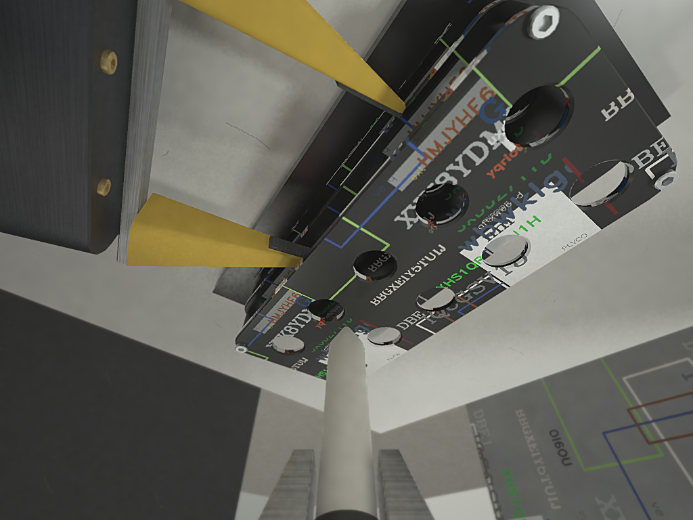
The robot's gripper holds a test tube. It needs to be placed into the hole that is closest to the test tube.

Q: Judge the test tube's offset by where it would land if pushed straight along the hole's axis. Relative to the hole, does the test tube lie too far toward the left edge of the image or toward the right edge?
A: It lies too far toward the right edge.
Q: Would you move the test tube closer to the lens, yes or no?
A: No
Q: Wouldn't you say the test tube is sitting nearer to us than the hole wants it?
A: Yes
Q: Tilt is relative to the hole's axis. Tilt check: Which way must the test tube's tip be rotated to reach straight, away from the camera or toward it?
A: The tip must be rotated 20° toward the camera.
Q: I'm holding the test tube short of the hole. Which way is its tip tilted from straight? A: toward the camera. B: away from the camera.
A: B
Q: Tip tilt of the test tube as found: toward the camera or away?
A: As found, the tip is tilted 20° away from the camera.
